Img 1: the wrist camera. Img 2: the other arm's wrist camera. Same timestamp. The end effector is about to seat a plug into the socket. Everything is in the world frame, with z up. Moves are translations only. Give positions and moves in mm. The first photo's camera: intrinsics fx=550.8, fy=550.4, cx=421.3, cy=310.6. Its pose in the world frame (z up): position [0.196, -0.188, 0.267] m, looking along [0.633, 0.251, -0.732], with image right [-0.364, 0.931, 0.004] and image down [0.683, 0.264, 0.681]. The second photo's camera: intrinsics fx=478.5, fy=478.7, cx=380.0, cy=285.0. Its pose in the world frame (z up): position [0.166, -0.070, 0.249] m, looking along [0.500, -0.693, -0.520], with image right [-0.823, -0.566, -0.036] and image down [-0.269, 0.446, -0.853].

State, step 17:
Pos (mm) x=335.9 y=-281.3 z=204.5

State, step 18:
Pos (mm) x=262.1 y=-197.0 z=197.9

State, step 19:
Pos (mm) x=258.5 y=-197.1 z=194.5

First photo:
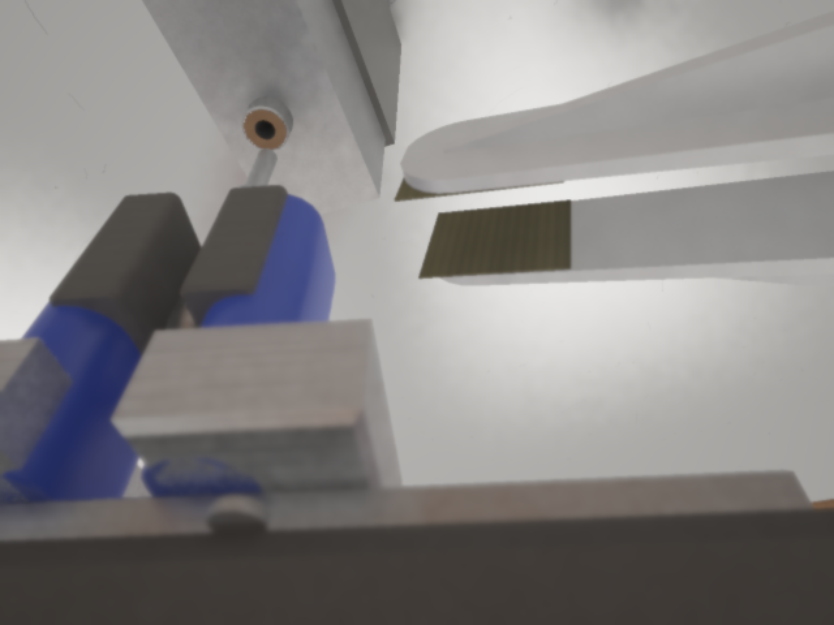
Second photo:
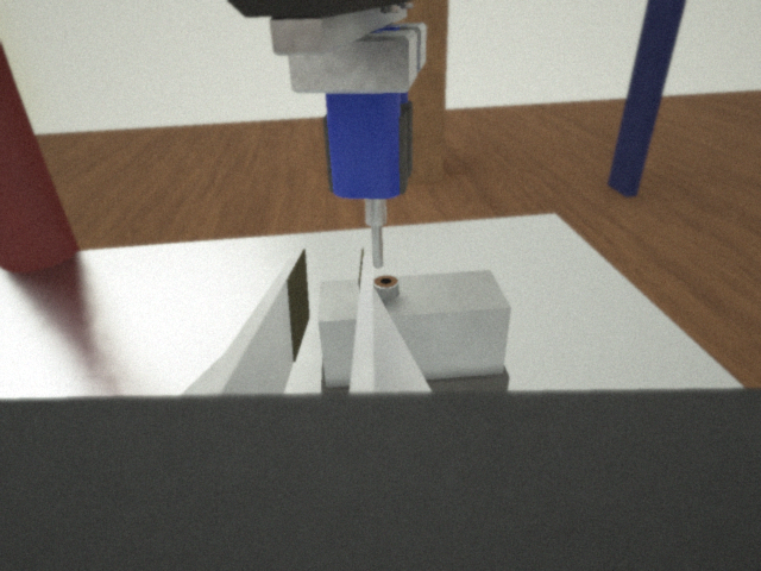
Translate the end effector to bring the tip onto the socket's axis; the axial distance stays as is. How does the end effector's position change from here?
x=-1.6 y=-2.4 z=0.0
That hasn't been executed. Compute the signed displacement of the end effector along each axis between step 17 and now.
x=-77.4 y=84.2 z=-10.0
